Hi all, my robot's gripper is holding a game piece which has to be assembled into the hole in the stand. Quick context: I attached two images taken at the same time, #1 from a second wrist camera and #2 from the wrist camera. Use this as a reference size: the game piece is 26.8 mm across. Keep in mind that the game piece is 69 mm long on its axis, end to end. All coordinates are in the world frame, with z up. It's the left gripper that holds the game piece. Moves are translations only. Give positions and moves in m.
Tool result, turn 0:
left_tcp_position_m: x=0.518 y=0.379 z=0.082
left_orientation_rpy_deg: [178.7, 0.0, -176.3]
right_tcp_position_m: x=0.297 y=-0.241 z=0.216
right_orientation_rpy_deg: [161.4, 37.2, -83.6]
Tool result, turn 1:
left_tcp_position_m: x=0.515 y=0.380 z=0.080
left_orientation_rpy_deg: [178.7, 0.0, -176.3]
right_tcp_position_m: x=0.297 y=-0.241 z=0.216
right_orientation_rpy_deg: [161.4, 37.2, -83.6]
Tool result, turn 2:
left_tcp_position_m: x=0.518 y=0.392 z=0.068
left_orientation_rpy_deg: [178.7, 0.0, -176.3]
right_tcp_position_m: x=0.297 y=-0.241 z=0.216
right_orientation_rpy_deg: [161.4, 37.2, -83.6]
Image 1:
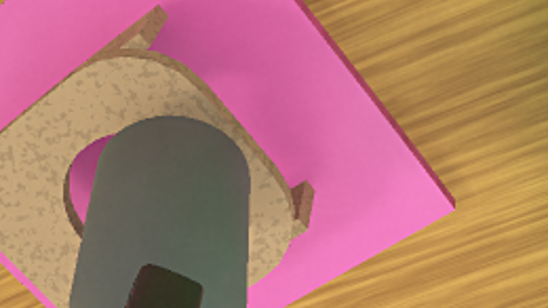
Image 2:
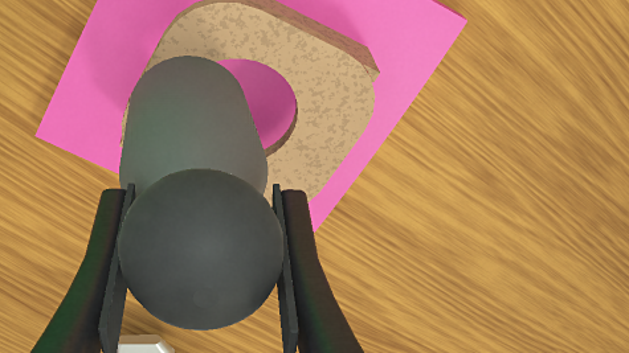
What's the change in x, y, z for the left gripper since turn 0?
x=0.000 y=0.013 z=-0.014
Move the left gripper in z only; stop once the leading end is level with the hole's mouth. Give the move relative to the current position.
x=0.000 y=0.000 z=-0.005
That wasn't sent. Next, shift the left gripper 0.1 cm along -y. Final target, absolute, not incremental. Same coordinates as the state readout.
x=0.518 y=0.391 z=0.068
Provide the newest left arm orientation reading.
[178.7, 0.0, -176.3]
